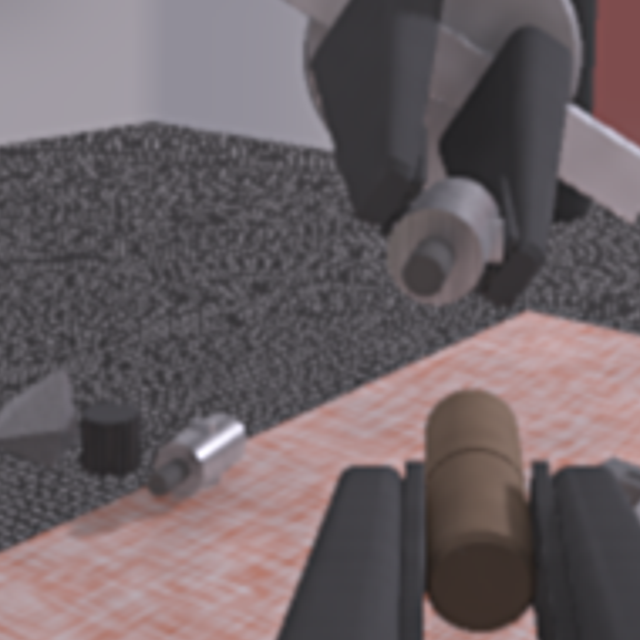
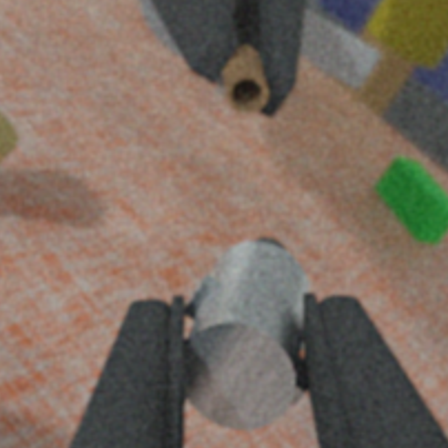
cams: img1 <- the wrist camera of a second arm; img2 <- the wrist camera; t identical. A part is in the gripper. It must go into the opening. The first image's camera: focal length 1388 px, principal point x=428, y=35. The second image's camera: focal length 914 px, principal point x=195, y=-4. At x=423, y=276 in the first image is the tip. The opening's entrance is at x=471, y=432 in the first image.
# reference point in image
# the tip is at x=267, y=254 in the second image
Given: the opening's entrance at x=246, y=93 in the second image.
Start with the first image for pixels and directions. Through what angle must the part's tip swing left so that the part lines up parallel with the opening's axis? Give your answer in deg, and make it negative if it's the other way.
-9.0
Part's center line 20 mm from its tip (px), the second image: x=249, y=327
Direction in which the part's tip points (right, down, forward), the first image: [-0.16, 0.10, -0.98]
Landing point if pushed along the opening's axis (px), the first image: x=420, y=497
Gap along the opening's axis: 55.1 mm
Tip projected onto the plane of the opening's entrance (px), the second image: x=248, y=130
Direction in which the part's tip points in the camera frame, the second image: [0.20, -0.19, 0.96]
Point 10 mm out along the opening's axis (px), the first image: x=468, y=383
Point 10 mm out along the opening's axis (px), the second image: x=249, y=108

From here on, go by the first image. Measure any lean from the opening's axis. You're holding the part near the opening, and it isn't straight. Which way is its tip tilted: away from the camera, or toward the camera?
toward

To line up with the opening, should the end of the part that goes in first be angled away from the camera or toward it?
away

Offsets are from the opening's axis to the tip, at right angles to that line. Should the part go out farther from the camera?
No

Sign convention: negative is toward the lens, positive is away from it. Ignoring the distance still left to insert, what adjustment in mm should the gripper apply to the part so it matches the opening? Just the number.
-6.5
